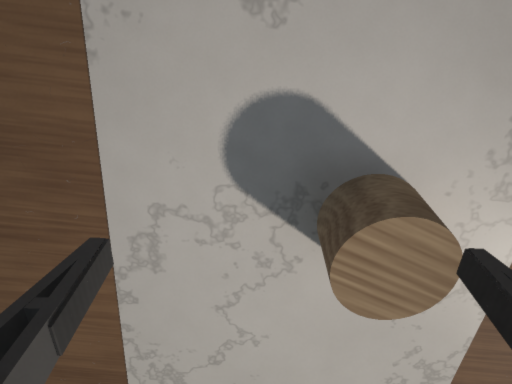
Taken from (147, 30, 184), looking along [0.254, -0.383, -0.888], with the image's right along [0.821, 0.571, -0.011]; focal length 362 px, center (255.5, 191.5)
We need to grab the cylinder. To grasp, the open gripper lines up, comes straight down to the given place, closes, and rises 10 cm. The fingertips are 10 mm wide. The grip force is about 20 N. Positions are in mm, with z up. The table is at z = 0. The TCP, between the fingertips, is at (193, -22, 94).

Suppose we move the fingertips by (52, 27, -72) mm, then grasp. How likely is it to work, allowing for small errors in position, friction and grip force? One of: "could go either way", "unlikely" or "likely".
unlikely

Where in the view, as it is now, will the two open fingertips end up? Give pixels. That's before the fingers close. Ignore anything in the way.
(285, 175) and (502, 181)

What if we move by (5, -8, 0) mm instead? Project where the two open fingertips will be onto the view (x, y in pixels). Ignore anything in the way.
(117, 275) and (452, 284)

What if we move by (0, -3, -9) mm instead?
(117, 241) and (440, 250)

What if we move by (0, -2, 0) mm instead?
(109, 255) and (455, 264)

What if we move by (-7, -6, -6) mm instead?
(91, 242) and (422, 252)
